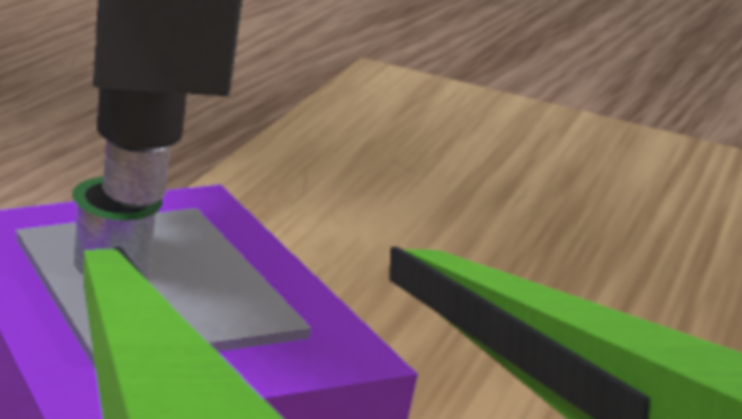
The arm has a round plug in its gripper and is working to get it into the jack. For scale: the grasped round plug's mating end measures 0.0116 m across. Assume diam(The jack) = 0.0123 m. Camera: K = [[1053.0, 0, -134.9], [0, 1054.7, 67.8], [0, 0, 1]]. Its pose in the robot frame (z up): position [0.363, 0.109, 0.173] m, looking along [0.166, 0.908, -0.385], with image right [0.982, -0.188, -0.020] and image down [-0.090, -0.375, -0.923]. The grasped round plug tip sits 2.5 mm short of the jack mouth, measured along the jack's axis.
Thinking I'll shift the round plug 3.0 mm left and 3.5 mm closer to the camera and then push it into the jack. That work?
No. That move goes the wrong way. Move the round plug 3.0 mm left and 3.5 mm farther from the camera. Then guide it straight in.
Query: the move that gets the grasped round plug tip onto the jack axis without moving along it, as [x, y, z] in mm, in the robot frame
[-1.1, 4.5, 0.0]
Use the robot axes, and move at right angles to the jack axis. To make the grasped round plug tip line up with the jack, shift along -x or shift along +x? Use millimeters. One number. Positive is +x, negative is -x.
-1.1
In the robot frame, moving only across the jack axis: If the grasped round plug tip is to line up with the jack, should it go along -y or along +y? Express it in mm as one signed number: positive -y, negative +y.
-4.5
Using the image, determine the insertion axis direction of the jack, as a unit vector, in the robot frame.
[0.00, 0.00, -1.00]
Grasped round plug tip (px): x=133, y=196
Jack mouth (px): x=117, y=197
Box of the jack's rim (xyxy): [84, 182, 149, 213]
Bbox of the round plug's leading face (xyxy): [111, 186, 155, 207]
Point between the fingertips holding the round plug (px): x=157, y=59
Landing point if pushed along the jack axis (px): x=132, y=208
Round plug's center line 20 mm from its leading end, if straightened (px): x=141, y=100
